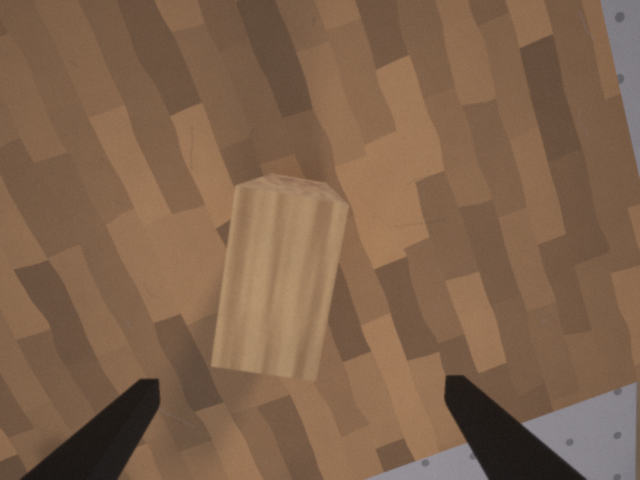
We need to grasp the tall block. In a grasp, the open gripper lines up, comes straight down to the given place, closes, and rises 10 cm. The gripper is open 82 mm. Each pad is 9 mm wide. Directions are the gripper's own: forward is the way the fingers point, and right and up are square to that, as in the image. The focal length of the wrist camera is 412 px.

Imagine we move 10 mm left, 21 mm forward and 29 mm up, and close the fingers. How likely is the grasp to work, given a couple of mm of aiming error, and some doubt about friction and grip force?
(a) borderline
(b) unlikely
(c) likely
c

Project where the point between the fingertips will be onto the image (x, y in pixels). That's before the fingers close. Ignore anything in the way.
[272, 271]

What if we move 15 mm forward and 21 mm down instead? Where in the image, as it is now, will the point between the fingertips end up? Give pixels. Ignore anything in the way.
[304, 423]

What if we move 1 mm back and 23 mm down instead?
[303, 463]

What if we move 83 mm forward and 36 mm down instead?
[304, 365]

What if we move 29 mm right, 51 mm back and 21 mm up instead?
[483, 439]

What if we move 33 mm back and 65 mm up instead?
[304, 154]

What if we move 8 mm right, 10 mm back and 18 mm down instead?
[333, 468]
